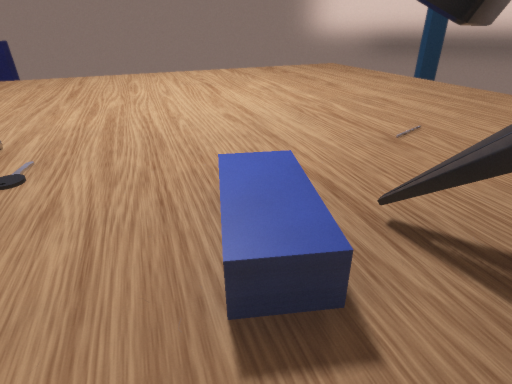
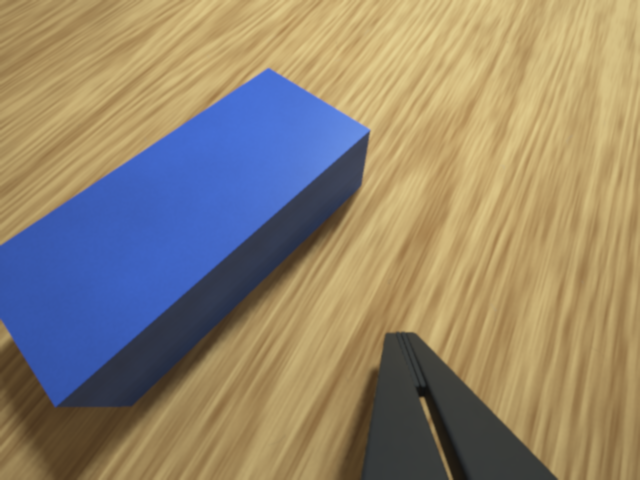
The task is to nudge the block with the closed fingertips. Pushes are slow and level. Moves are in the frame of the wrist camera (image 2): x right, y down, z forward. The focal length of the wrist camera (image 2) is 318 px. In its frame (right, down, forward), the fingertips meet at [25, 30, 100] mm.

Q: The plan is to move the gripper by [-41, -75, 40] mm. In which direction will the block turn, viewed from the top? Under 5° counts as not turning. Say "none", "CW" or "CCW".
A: CCW

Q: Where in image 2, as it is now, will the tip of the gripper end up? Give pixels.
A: [284, 138]

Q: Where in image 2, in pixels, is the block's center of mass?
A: [207, 217]

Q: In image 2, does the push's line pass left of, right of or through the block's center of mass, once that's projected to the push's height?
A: Right of it

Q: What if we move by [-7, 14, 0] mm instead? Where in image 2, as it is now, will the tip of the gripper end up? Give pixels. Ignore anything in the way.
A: [377, 383]
